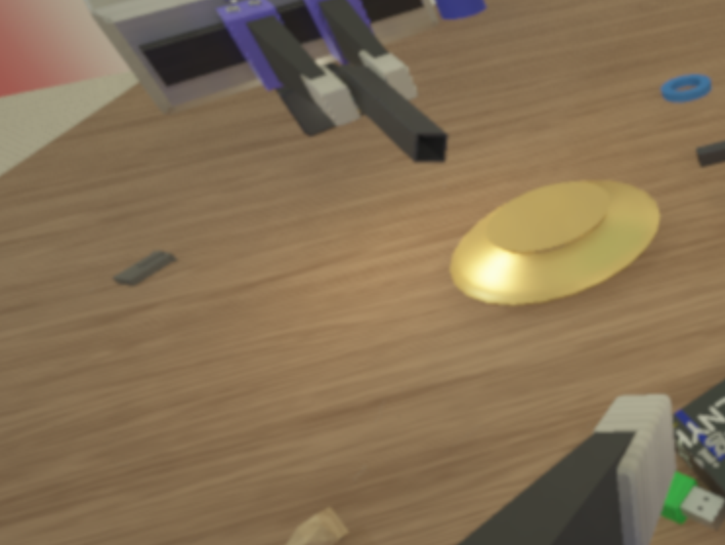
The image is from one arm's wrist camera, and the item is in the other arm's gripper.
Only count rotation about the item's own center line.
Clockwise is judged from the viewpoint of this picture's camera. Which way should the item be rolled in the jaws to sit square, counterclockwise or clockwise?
counterclockwise

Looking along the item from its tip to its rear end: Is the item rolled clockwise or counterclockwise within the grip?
clockwise

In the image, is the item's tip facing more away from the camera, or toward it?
toward

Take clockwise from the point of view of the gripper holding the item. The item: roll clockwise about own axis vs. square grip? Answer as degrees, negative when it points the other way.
-26
